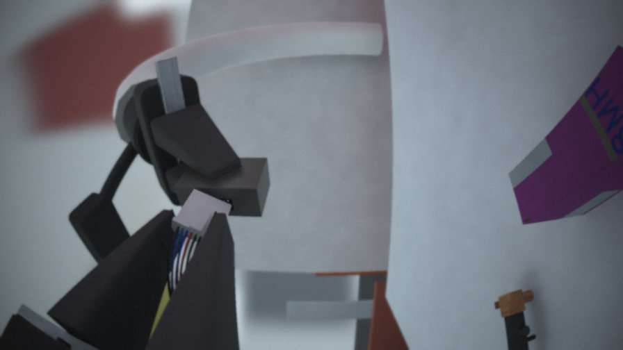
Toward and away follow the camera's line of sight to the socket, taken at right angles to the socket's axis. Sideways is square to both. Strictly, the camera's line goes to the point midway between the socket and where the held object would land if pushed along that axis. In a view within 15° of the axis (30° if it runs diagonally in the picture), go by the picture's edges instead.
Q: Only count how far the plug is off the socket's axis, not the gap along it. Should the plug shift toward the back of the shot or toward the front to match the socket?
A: Toward the back
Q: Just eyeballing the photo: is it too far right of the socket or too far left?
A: It's too far left.
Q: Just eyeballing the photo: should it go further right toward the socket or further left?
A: It should go further right.
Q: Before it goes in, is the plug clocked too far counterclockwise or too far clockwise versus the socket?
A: clockwise
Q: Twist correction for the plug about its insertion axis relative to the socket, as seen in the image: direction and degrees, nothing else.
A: counterclockwise 26°
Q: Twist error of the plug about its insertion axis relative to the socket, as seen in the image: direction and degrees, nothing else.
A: clockwise 26°
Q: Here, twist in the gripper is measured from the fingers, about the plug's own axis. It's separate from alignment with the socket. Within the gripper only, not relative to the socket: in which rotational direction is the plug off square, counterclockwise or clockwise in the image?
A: Clockwise
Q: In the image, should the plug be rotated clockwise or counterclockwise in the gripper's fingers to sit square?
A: counterclockwise
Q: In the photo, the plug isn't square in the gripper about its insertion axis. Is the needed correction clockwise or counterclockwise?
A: Counterclockwise
